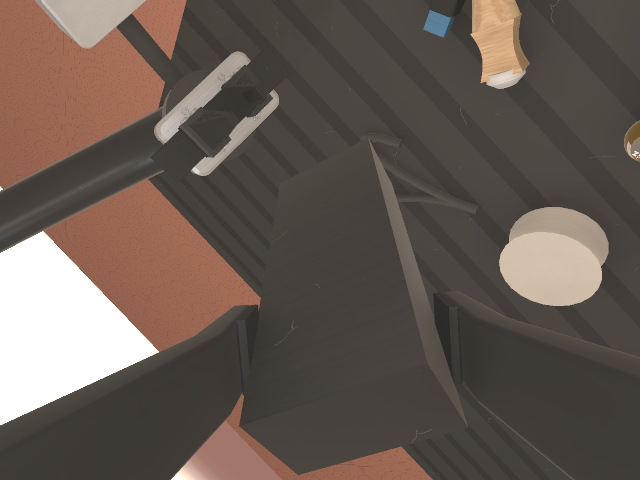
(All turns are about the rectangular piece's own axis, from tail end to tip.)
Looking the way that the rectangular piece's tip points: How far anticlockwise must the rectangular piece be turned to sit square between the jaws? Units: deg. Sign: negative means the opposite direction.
-24

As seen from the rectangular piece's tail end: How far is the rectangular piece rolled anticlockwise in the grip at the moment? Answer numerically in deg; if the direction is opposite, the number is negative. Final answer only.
+24
